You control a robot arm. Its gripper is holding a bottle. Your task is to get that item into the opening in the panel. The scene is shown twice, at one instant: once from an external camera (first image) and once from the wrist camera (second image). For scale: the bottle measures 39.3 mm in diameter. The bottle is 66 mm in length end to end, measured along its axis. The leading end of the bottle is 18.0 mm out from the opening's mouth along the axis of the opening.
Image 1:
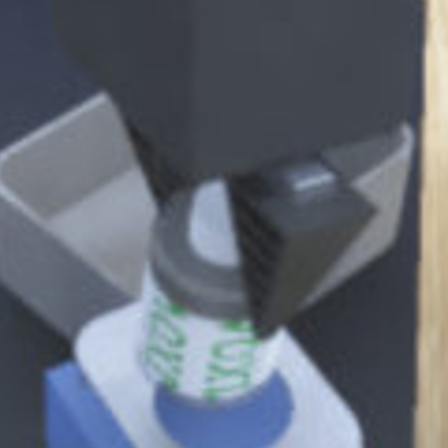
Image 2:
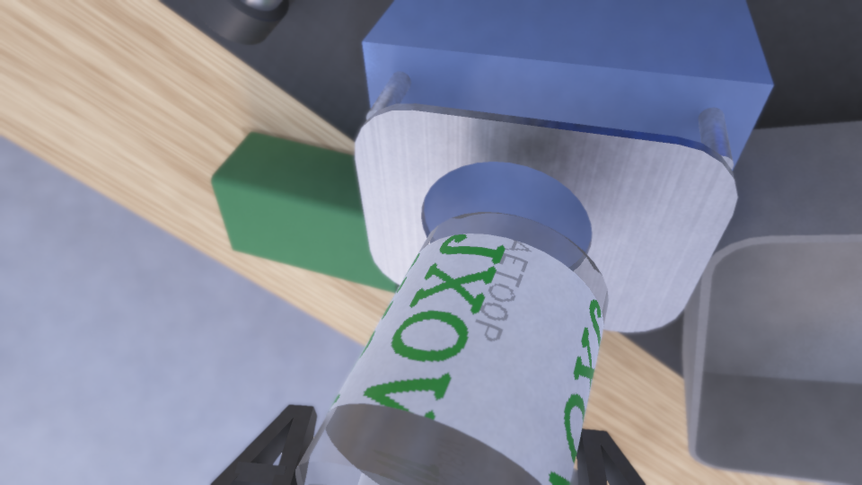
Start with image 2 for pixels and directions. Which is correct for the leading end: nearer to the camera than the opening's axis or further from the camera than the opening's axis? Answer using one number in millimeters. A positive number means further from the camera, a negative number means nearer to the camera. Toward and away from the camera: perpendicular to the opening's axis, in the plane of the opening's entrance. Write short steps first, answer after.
Image 2: leading end at (512, 278), opening at (503, 231)
Image 1: leading end at (204, 356), opening at (223, 402)
Let g be the gap along the axis, d the offset away from image 2's camera, and s the offset to the right in image 2
s ≈ 4.3 mm
In image 2 it looks 9.0 mm out along the axis: 0.71 g + 0.71 d - 0.02 s = 9.0
In image 1 it looks -6.6 mm across the axis (right is positive): 0.87 d - 0.5 s = -6.6
Solving: g = 17.9 mm, d = -5.1 mm
Final answer: -5.1
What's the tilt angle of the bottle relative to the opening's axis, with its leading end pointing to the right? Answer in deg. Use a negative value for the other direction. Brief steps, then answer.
Leading end at (512, 278)
30 mm back along its center line: (463, 404)
If it were straight, that would be at (483, 409)
The difference has a component of 20.5 px to the left
At about 5.9 px/mm, that's 20.5 / 5.9 = 3.5 mm
Its rear end leans asin(3.5 / 30) = 7° that way, so its leading end points to the right
Final answer: 7
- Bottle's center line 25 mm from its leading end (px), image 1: (214, 302)
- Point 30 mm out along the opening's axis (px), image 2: (477, 333)
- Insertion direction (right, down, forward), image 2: [0.26, -0.70, 0.67]
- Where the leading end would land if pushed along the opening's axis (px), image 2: (525, 220)
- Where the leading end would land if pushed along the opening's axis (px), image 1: (200, 396)
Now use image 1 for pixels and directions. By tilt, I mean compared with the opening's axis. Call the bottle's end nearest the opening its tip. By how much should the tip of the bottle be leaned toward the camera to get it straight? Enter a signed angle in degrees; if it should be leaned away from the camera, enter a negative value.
5°
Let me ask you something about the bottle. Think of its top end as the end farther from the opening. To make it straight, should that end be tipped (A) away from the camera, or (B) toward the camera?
A
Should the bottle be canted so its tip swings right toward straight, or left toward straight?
Right
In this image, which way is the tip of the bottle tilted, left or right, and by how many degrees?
Left, 4 degrees
